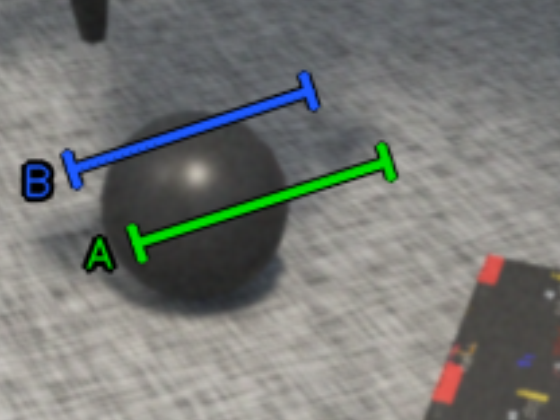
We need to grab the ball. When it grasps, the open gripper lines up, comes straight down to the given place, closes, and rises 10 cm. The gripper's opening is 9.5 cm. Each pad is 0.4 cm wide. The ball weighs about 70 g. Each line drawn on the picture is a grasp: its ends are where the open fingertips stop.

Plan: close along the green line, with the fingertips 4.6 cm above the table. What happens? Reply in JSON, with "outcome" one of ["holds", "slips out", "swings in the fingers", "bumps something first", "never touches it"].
{"outcome": "never touches it"}
